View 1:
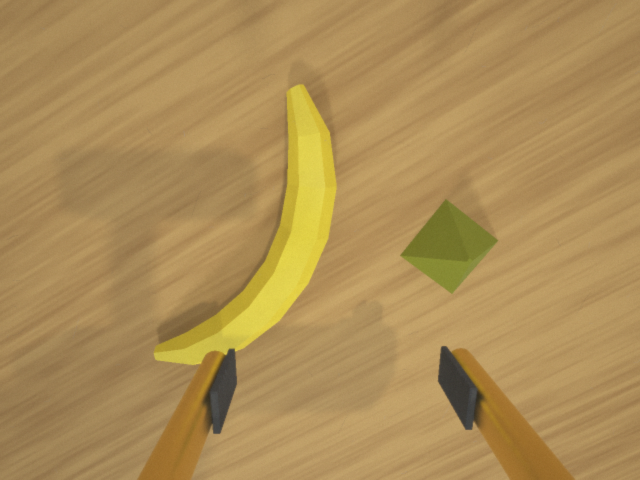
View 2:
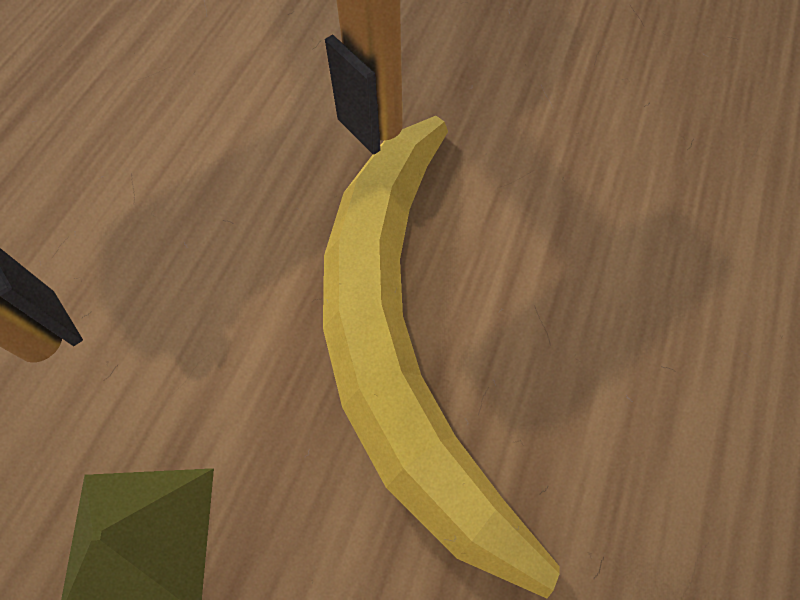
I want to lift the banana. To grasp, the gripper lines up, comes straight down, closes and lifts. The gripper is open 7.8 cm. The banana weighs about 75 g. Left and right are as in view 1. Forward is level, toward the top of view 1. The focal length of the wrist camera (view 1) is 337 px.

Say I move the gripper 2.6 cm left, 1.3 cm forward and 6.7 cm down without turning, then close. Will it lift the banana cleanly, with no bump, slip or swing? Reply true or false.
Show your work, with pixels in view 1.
Open fingertips: [214, 275] and [352, 275]
Their height above the table: 1.7 cm
Way in: clear.
The fingers overlap it by 0.8 cm from their tips.
They meet a corner or a slope.
That's too steep for friction to hold.
Answer: false

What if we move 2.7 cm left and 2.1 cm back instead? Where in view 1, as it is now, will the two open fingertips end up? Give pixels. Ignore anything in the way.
[171, 414] and [368, 411]

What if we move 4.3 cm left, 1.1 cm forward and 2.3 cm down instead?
[148, 314] and [326, 313]

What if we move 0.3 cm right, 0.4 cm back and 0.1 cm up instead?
[244, 376] and [445, 374]

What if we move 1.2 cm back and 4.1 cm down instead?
[255, 339] and [407, 337]
